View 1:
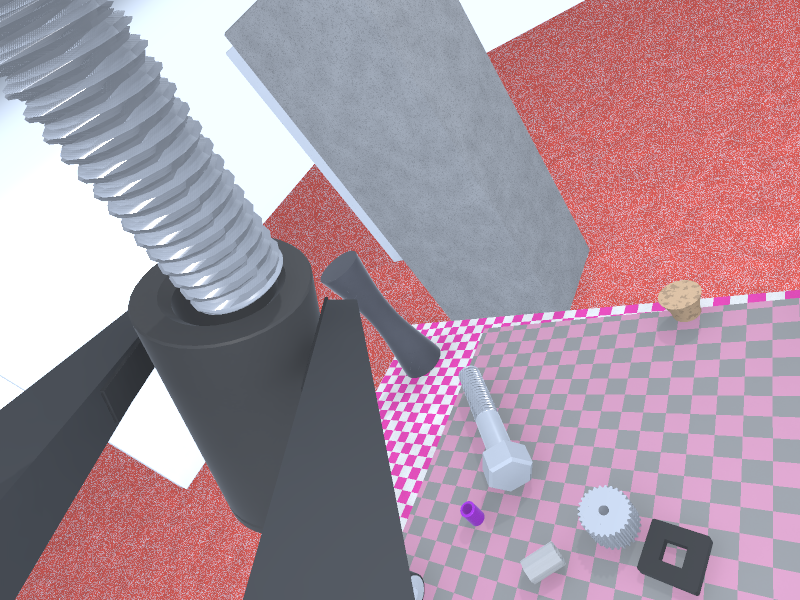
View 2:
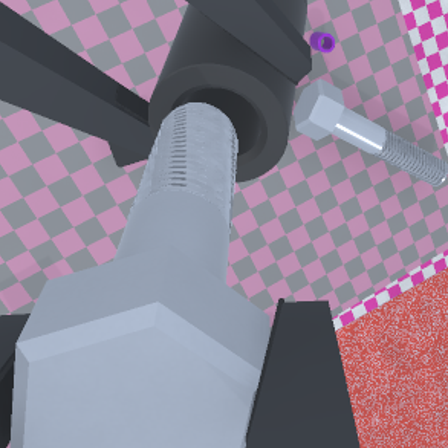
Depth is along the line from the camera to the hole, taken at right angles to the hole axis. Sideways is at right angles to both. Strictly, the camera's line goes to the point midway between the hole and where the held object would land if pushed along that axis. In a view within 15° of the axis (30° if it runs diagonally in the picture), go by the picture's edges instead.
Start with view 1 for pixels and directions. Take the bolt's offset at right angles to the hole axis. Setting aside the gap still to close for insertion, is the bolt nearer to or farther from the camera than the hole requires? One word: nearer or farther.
nearer
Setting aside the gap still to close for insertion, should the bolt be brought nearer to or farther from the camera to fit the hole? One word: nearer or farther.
farther
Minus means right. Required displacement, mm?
3.2 mm
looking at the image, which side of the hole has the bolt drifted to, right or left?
right
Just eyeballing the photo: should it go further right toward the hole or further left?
It should go further left.
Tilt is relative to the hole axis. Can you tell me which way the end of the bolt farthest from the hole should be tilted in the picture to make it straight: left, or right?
Right
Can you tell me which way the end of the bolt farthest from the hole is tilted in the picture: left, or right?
Left
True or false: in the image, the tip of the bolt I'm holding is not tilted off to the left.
True
